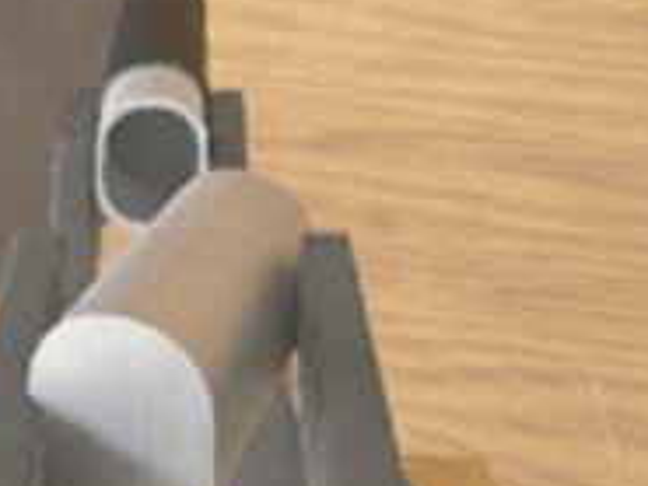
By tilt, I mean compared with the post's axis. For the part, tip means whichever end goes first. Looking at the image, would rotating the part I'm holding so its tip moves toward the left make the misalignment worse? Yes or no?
No
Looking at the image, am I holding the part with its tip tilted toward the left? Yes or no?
No
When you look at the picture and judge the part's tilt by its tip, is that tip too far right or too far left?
The tip is too far right.
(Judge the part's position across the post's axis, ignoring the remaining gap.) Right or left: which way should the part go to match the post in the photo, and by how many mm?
Left, 10.7 mm
